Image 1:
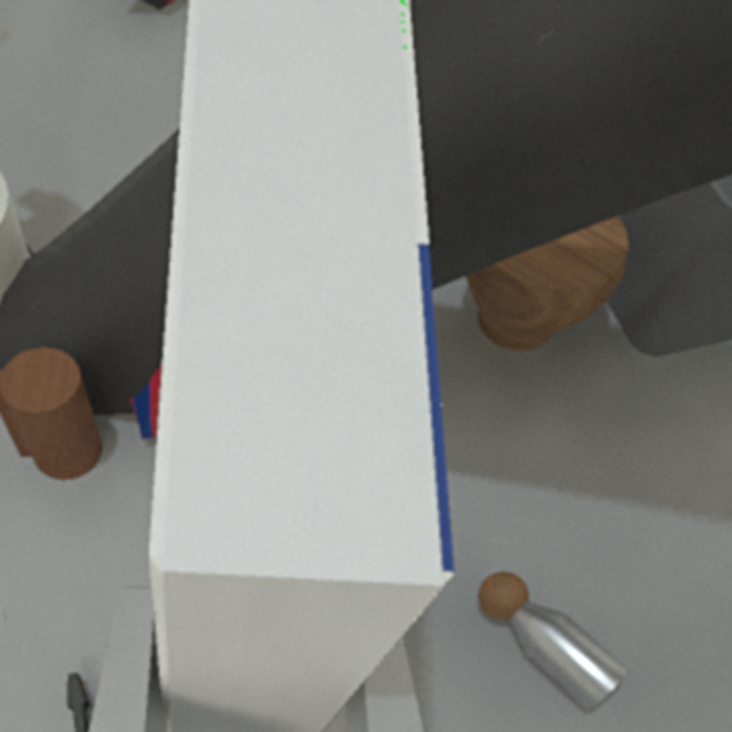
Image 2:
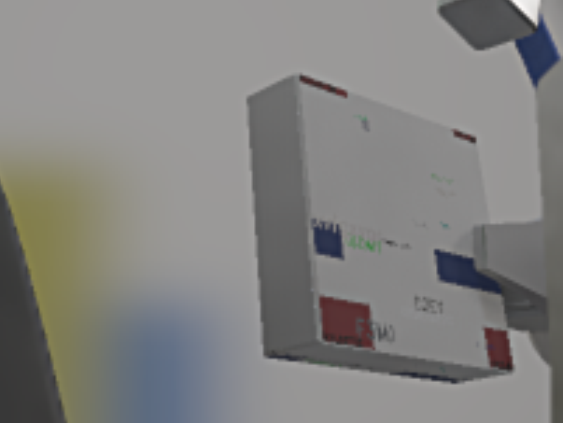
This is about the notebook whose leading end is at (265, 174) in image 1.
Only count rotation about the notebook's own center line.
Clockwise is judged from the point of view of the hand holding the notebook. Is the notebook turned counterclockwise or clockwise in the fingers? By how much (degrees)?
clockwise, 5.2°
